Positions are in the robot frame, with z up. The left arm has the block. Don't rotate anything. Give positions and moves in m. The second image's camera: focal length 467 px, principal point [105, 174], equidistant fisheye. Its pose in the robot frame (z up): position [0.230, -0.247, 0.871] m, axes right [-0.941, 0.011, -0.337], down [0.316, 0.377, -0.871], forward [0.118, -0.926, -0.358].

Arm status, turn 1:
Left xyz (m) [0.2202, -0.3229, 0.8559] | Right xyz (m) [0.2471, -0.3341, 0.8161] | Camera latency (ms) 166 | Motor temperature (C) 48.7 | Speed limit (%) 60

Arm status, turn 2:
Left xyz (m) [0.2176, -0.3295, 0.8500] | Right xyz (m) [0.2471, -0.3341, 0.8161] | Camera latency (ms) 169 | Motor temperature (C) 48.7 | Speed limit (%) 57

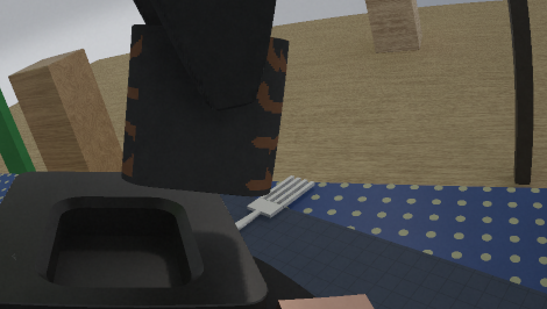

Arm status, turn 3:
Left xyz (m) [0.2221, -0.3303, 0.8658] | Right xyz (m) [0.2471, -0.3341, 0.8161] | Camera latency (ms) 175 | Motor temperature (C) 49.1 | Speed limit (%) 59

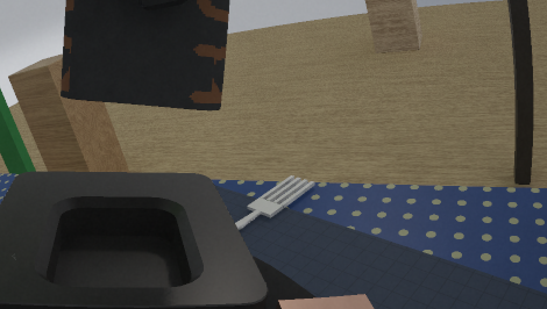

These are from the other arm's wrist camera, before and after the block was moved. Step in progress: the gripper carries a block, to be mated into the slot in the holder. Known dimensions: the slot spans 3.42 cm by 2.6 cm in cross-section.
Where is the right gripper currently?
[0.2471, -0.3341, 0.8161]

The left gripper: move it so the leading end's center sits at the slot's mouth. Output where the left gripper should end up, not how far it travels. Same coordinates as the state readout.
[0.2356, -0.3298, 0.8411]

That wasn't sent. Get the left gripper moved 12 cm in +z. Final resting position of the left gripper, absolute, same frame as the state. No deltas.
[0.2221, -0.3303, 0.9858]
